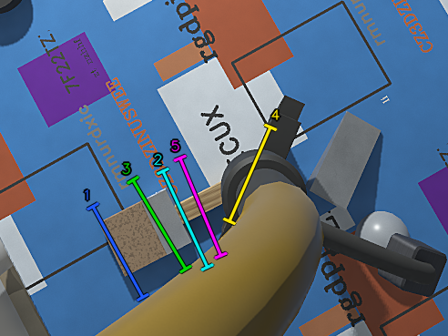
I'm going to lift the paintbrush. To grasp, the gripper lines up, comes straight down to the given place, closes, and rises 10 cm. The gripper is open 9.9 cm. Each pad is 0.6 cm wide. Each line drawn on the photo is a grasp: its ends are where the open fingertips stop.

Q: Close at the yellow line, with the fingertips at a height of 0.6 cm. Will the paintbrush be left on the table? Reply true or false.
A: true
